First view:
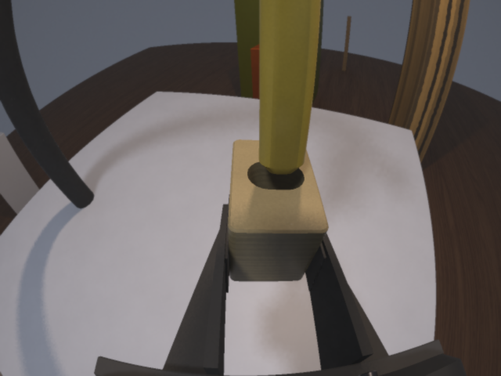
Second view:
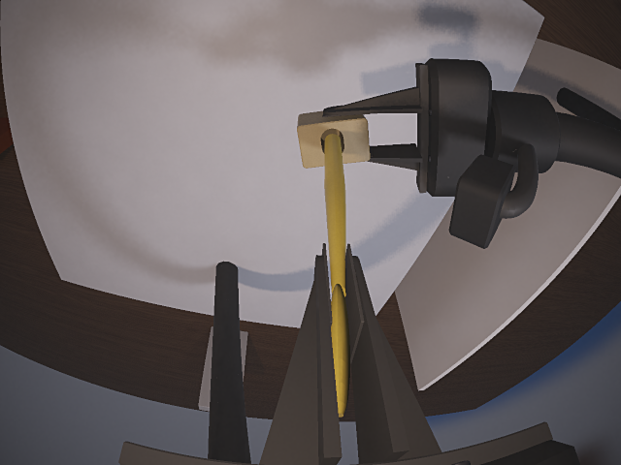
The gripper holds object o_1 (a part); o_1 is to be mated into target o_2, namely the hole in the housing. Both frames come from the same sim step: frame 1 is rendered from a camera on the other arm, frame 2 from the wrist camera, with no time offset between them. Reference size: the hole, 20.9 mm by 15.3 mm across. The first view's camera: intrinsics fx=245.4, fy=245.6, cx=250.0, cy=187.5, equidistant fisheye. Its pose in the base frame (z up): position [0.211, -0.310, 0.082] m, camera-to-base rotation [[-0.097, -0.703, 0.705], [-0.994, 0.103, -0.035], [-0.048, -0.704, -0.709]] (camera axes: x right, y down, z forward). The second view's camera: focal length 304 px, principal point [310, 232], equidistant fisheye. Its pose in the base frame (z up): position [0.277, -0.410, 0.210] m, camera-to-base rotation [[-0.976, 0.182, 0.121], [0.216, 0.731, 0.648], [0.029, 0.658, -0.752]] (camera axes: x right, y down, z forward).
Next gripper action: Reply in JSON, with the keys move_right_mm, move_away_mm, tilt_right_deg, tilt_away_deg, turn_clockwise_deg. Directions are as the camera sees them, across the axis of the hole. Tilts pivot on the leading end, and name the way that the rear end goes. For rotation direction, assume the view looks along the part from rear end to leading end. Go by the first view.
{"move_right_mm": -1.3, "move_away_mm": -0.2, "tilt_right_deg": 5, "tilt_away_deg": -3, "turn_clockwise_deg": -1}
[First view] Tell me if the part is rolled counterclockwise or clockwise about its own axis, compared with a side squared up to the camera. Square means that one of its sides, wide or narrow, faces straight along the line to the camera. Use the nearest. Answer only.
counterclockwise
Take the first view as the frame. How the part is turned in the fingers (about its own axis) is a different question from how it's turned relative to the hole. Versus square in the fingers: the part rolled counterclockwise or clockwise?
counterclockwise
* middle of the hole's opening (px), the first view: [276, 174]
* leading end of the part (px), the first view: [281, 168]
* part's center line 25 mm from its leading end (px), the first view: [285, 102]
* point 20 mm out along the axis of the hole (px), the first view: [284, 126]
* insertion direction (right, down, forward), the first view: [-0.06, 0.70, 0.71]
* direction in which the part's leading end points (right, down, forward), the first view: [0.01, 0.75, 0.66]
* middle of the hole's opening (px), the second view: [332, 143]
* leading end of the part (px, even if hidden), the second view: [332, 142]
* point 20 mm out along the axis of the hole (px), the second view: [335, 153]
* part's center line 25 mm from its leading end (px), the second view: [333, 158]
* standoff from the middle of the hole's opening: 3 mm
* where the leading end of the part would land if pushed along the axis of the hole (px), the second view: [332, 141]
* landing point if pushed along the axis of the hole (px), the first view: [279, 174]
